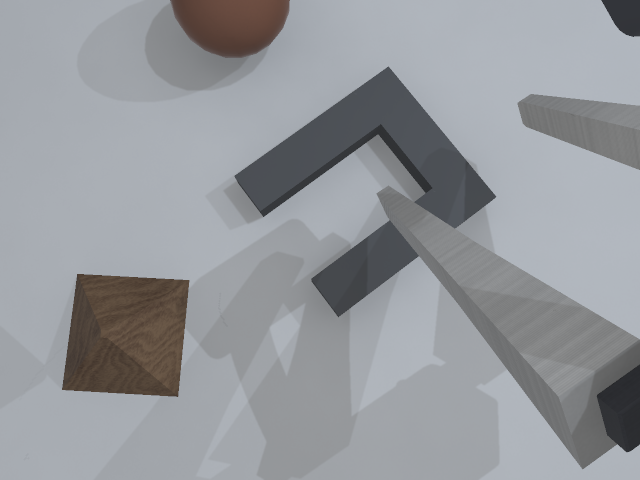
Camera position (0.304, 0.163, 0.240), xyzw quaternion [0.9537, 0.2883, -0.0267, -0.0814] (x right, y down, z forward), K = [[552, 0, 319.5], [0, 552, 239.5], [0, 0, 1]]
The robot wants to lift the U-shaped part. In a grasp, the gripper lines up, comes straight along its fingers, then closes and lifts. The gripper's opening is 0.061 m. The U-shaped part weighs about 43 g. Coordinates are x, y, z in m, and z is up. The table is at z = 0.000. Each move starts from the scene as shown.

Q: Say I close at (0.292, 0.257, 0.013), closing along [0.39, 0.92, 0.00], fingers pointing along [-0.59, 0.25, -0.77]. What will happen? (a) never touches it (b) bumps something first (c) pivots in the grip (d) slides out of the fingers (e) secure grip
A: e

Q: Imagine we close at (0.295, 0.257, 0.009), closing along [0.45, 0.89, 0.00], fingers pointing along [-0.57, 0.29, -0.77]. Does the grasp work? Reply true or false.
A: true

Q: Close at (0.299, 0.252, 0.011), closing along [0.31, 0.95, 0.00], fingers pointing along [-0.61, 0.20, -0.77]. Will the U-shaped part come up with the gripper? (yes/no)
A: yes

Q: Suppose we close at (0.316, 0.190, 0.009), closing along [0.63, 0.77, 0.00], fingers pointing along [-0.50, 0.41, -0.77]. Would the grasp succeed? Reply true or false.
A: false

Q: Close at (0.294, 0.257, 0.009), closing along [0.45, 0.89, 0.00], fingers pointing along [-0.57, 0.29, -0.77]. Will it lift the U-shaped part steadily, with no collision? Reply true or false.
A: true

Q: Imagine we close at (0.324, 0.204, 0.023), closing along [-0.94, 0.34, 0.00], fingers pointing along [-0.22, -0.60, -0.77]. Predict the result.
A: The fingers miss it, and close on air.

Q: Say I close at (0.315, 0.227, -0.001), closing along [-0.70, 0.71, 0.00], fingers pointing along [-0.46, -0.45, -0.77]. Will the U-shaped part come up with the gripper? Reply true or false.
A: false

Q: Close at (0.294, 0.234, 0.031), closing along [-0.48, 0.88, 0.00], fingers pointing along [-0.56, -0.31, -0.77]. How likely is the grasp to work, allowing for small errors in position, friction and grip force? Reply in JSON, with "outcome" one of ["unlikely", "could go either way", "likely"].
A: {"outcome": "unlikely"}

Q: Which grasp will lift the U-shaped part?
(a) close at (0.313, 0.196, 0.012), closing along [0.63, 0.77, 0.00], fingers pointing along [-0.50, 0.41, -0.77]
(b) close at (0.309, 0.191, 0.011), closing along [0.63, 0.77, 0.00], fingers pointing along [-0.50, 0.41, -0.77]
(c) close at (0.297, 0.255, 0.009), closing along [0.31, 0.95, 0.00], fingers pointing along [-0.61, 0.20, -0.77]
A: (c)
